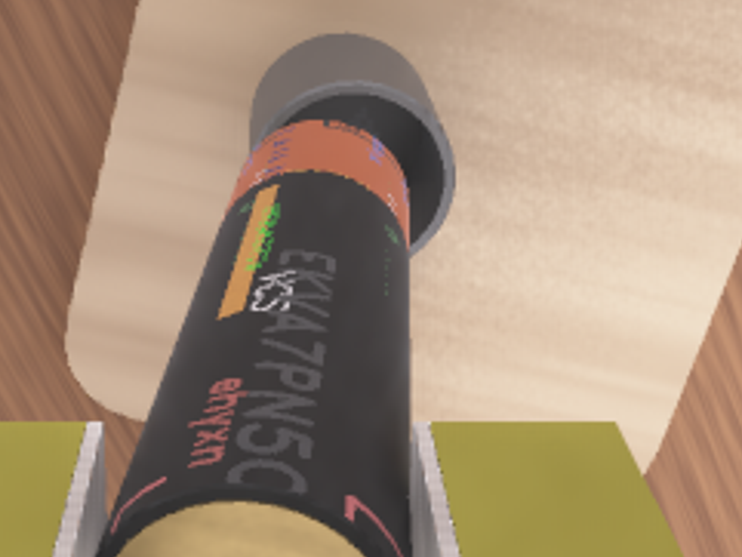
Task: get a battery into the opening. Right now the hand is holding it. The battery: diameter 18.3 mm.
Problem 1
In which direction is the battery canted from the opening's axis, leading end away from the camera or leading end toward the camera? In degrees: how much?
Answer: away, 1 degree
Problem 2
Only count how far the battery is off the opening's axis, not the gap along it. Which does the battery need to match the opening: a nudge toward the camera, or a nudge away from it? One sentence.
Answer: It needs a nudge away from the camera.
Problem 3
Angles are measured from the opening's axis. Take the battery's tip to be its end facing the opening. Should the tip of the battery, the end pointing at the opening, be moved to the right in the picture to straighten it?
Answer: No
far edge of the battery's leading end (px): [334, 279]
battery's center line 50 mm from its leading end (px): [273, 473]
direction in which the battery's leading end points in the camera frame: [0.07, -0.31, 0.95]
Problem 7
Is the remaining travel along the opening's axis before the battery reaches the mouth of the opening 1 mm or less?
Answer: no
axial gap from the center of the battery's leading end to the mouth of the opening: 6.9 mm
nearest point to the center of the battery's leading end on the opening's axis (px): [356, 205]
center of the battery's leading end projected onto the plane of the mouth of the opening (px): [319, 178]
